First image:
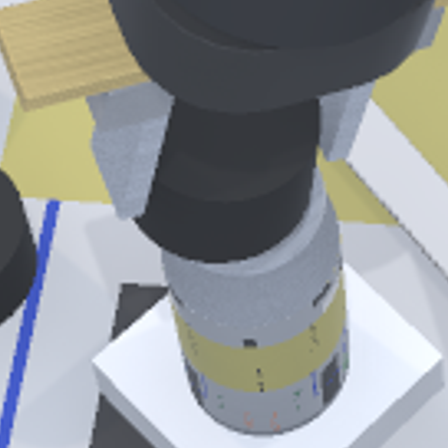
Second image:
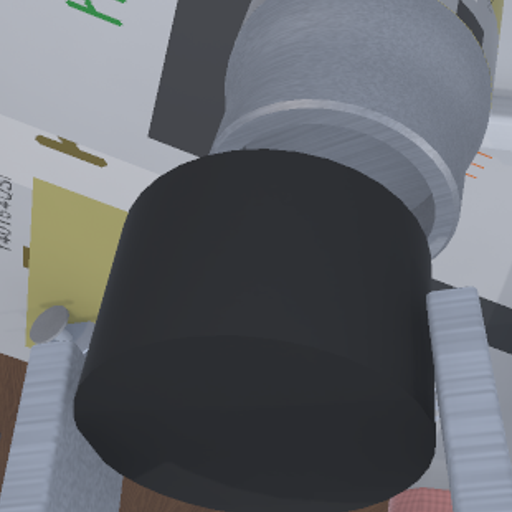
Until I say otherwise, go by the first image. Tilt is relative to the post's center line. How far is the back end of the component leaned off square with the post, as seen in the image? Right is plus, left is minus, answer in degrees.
8°
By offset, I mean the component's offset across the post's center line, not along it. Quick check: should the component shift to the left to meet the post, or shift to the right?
It should shift to the right.
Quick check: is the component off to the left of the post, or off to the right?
It's off to the left.
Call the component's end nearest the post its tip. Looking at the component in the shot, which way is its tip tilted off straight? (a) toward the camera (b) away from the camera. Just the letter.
a
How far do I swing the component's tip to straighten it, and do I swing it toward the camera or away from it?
3°, away from the camera
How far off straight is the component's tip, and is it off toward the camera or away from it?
3°, toward the camera
